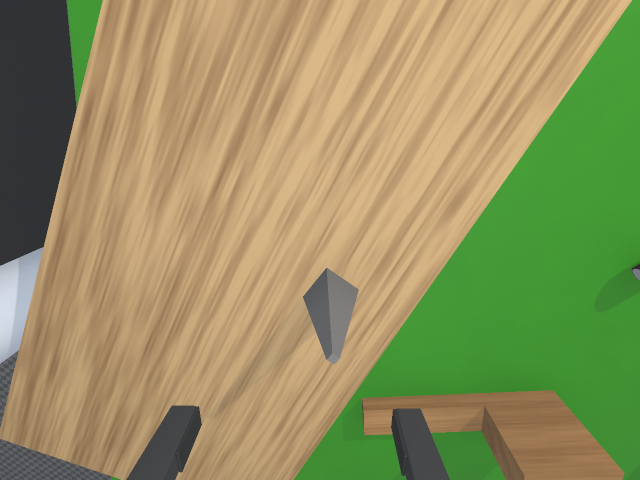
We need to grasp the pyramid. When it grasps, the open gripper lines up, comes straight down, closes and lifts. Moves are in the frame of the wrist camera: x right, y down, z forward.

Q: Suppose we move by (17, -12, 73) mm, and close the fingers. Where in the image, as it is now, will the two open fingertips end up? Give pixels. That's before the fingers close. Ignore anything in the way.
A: (272, 331) and (392, 332)

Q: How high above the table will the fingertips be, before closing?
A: 50 mm

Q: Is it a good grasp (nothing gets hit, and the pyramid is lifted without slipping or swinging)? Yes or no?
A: Yes
